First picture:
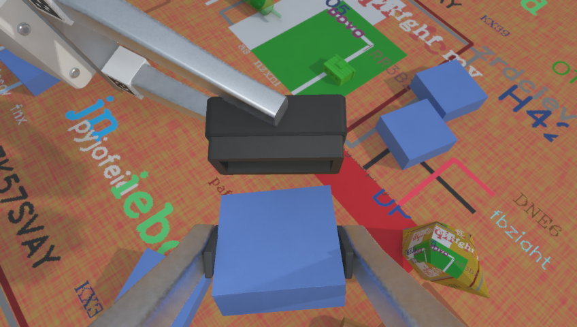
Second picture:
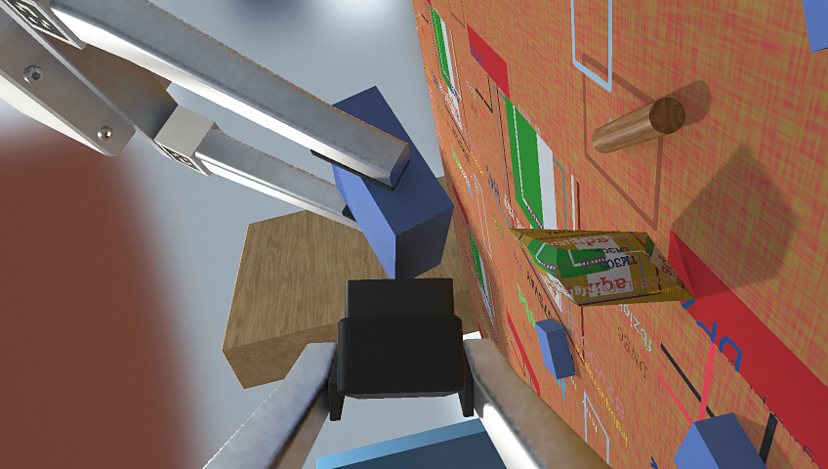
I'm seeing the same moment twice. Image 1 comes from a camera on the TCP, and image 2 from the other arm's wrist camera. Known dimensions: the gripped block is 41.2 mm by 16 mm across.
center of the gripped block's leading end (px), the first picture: x=277, y=202
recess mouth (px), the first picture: x=277, y=166
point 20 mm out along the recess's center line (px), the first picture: x=276, y=219
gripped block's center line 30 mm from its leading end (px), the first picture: x=280, y=273
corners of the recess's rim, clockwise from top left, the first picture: x=218, y=161, x=333, y=160, x=330, y=171, x=227, y=172
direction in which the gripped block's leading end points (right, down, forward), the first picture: [-0.04, -0.72, 0.69]
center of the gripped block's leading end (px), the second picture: x=421, y=251
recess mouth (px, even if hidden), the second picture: x=399, y=300
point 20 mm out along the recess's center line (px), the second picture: x=397, y=227
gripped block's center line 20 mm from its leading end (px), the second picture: x=385, y=193
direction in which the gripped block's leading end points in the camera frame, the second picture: [0.49, 0.81, -0.32]
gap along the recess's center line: 12.9 mm
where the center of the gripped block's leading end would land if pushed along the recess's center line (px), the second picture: x=423, y=299
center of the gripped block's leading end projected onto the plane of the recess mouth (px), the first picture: x=278, y=170
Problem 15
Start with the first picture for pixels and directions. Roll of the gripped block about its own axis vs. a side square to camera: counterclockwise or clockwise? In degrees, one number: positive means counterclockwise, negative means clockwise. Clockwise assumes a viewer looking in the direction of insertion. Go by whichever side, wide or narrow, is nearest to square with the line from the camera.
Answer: +5
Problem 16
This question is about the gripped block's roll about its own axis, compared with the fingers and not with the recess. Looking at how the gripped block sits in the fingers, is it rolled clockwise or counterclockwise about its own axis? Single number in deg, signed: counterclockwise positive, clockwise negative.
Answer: +6
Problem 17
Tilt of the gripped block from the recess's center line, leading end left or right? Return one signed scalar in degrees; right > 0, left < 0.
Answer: -2
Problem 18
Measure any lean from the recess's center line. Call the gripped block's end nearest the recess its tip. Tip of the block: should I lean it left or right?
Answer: Right.
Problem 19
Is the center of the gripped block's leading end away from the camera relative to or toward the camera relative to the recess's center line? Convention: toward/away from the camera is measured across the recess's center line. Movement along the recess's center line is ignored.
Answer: away
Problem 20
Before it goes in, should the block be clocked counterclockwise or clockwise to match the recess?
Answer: clockwise
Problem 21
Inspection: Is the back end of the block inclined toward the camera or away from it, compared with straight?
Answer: The back end is inclined 28° toward the camera.
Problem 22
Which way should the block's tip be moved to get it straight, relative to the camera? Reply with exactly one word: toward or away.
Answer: toward
